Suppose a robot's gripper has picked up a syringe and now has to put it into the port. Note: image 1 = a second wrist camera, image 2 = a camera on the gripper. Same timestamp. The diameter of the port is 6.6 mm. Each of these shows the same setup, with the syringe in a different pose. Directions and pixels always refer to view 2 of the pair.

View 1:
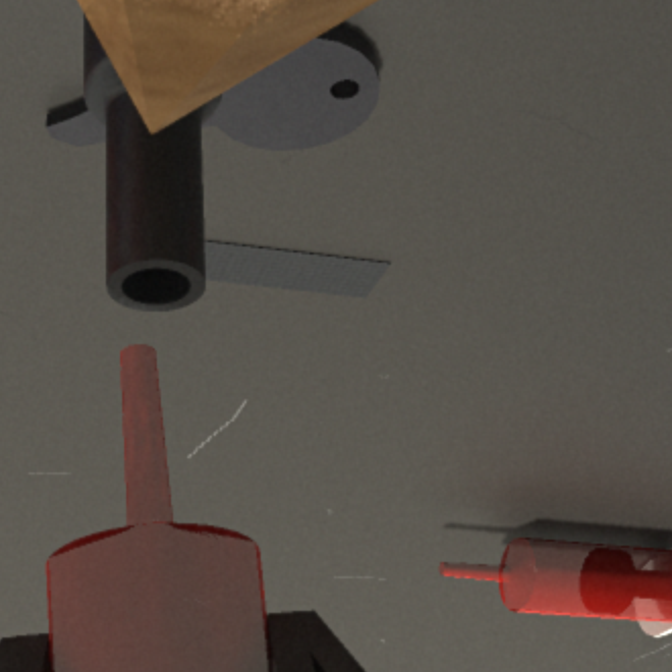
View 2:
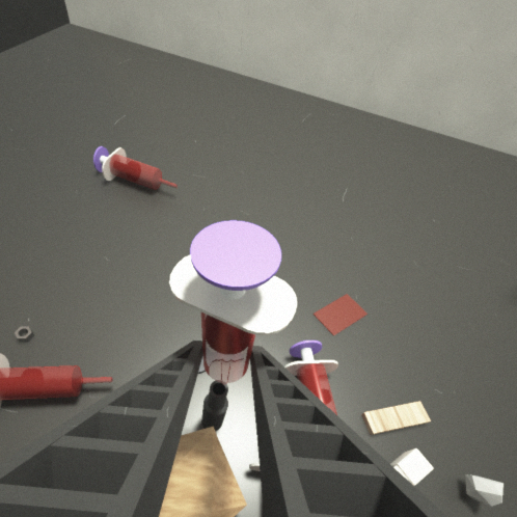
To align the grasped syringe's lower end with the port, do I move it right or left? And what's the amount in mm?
Left, 1.7 mm

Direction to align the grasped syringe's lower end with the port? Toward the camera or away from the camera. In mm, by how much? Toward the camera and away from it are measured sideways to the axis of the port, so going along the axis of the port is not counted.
Toward, 1.8 mm

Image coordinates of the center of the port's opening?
[219, 388]

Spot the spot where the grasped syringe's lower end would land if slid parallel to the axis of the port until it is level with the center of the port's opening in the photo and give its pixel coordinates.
[223, 386]

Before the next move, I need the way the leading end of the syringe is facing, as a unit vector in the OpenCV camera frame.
[-0.04, 0.51, 0.86]

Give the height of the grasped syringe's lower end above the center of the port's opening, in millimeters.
6.0 mm

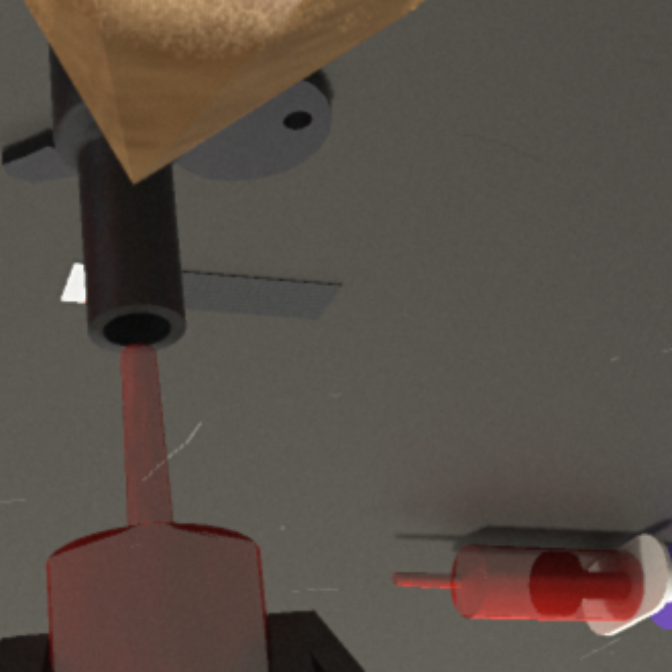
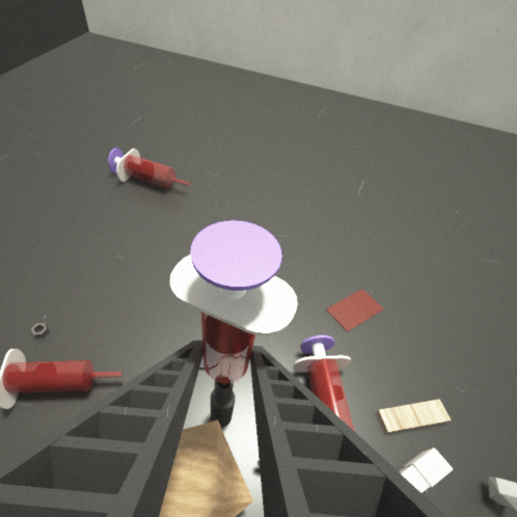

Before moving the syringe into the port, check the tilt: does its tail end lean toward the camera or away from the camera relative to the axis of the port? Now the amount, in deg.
0 degrees

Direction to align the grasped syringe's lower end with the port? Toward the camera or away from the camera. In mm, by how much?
Away, 0.7 mm

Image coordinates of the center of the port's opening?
[224, 382]

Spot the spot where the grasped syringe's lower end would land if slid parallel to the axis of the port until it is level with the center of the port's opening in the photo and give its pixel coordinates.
[224, 383]

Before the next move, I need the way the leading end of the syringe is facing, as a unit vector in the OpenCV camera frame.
[-0.04, 0.51, 0.86]

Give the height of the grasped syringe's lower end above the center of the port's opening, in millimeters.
2.8 mm

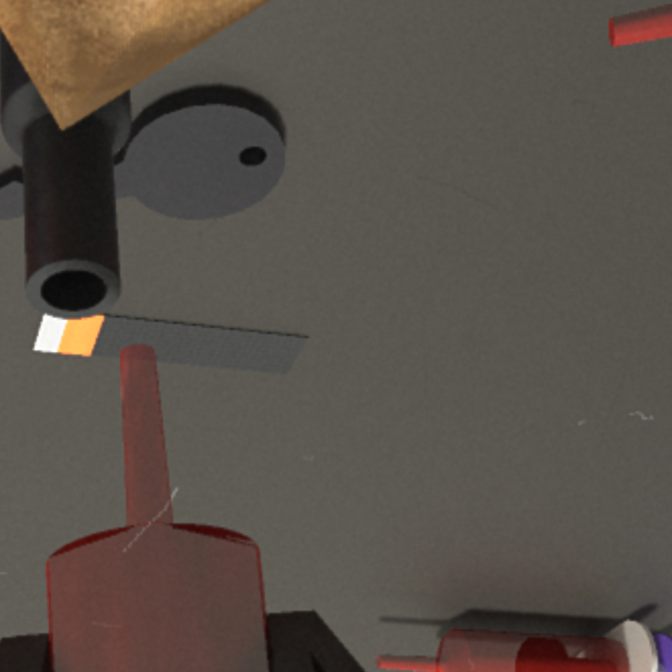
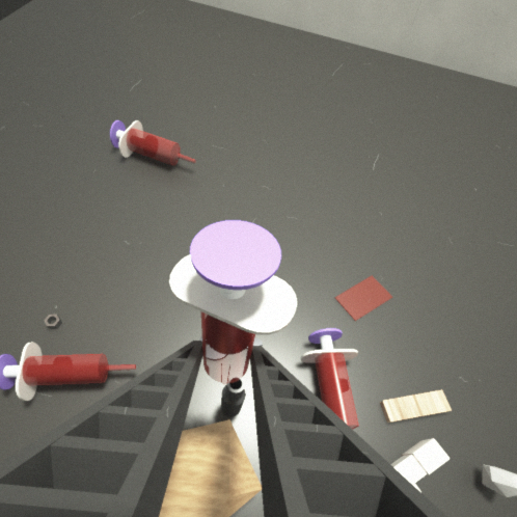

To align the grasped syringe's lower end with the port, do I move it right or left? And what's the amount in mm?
Right, 5.8 mm

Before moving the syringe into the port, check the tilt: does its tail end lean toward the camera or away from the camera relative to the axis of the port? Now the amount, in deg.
Away, 7 degrees

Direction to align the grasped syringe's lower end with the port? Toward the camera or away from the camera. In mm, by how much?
Away, 2.7 mm

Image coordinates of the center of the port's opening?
[236, 383]

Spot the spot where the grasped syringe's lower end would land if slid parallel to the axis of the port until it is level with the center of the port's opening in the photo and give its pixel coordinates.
[223, 386]

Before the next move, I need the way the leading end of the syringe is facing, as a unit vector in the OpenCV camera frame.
[-0.04, 0.52, 0.86]

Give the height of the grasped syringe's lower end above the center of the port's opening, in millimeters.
9.6 mm
